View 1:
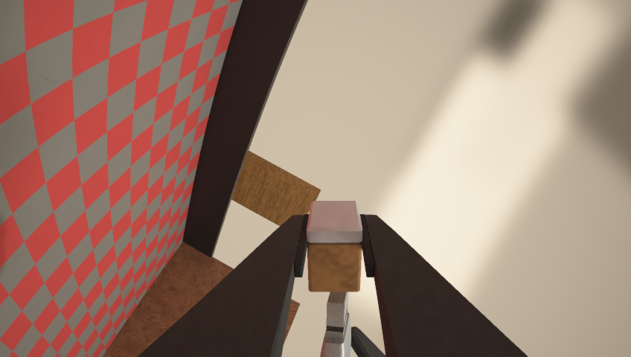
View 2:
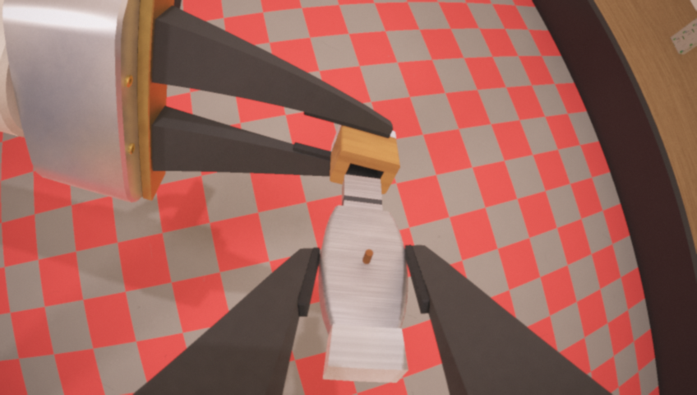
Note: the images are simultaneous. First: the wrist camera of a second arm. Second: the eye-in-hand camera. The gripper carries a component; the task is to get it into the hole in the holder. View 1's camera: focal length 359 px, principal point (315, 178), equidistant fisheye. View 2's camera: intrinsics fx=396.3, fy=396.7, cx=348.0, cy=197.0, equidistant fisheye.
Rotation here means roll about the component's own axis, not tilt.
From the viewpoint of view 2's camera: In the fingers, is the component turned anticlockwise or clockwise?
clockwise
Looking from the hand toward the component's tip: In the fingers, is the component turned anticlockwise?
no
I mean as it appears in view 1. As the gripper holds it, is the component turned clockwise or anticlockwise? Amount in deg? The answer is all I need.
12.4° anticlockwise
